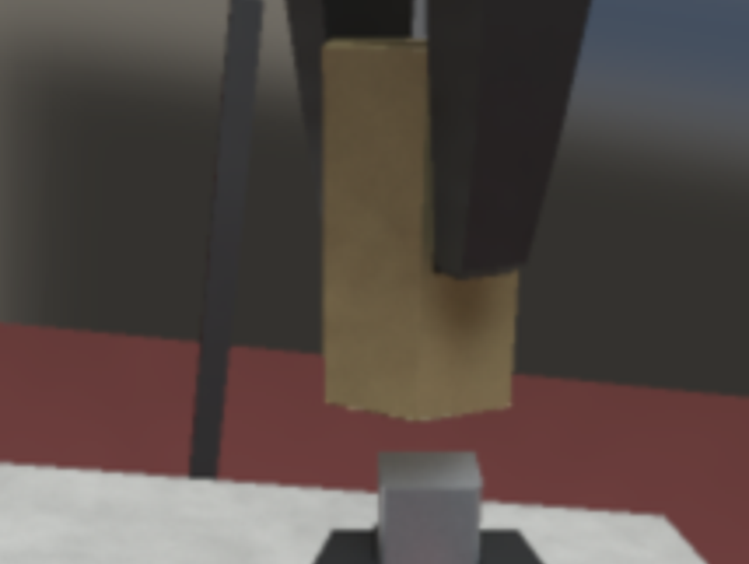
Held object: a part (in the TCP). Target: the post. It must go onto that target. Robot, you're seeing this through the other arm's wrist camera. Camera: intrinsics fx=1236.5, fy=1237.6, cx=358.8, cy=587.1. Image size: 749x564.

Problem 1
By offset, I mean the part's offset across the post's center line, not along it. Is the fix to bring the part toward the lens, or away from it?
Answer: Toward the lens, 2.3 mm.
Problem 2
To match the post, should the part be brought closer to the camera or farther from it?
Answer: Closer
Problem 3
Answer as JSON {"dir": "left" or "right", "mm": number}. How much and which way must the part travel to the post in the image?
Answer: {"dir": "right", "mm": 1.7}
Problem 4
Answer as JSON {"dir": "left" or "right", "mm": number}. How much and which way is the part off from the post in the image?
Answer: {"dir": "left", "mm": 1.7}
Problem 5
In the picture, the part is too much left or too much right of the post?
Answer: Too much left
